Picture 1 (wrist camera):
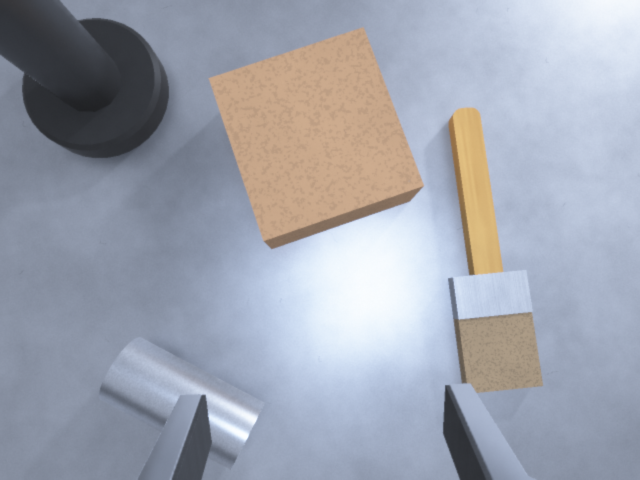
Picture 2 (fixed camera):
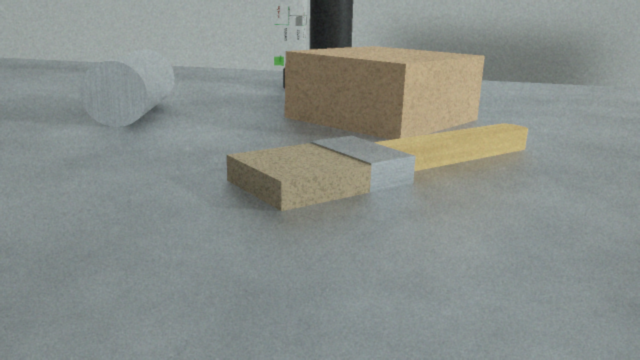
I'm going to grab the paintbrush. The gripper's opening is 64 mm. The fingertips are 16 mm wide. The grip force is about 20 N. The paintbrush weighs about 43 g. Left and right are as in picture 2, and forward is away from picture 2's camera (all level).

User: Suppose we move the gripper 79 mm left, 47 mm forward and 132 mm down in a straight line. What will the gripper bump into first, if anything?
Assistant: Nothing
